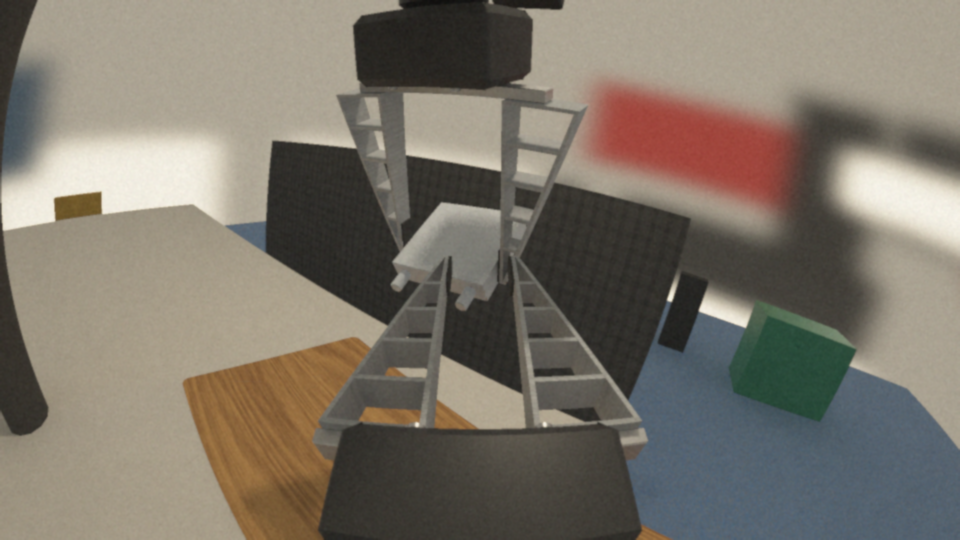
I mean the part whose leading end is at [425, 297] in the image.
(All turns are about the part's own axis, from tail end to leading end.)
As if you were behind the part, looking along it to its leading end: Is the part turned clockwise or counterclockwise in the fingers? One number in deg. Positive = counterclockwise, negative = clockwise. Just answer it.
-6
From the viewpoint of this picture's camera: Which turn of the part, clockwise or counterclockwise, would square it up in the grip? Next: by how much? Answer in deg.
6 deg clockwise
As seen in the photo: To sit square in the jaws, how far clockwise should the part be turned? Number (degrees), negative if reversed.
6
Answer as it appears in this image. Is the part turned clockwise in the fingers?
no
